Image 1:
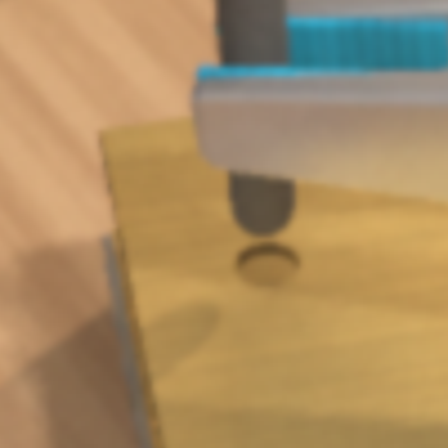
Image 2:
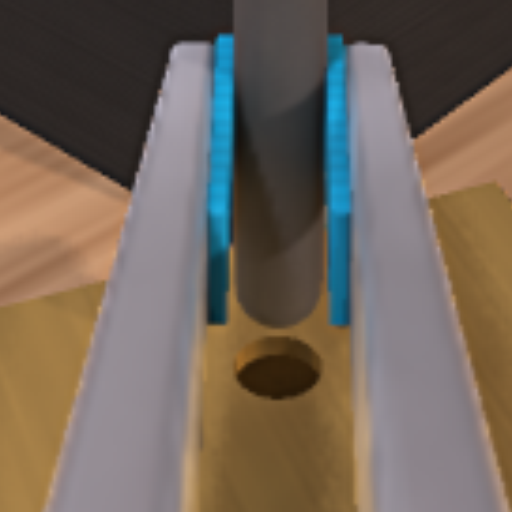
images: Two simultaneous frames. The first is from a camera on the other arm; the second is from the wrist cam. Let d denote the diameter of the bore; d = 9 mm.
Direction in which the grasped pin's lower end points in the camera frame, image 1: [0.04, 0.63, 0.78]
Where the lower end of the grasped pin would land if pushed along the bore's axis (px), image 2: (277, 366)
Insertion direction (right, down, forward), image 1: [0.04, 0.63, 0.78]
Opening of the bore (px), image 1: (267, 264)
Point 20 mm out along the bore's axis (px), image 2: (278, 204)
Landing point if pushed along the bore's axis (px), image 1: (266, 263)

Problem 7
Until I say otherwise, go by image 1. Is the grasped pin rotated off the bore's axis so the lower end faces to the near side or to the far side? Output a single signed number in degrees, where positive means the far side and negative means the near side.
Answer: 0
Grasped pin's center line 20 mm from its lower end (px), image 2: (279, 151)
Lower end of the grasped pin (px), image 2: (278, 317)
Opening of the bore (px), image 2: (277, 367)
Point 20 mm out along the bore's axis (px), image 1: (259, 147)
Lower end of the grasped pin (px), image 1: (264, 229)
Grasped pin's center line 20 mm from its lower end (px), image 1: (256, 108)
